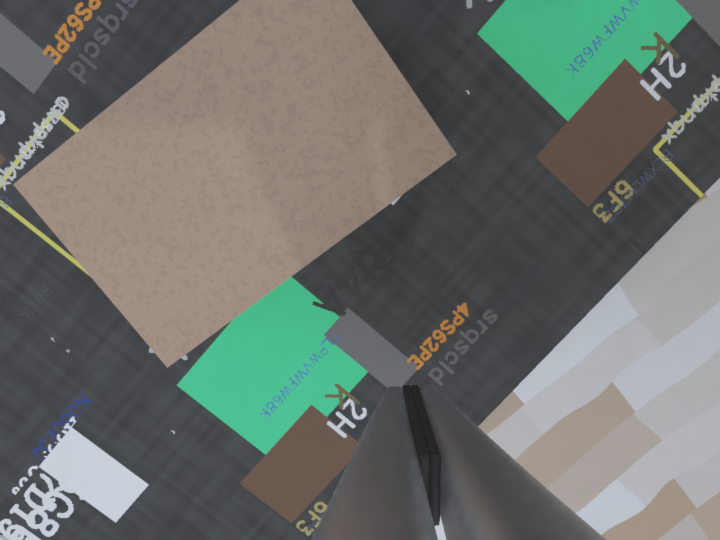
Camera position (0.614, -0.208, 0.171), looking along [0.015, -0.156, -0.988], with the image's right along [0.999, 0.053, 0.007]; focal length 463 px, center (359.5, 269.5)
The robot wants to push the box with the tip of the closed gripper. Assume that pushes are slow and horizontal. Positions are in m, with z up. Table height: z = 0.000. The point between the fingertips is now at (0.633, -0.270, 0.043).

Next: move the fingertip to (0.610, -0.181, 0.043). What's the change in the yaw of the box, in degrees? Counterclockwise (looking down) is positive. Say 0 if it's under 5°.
35
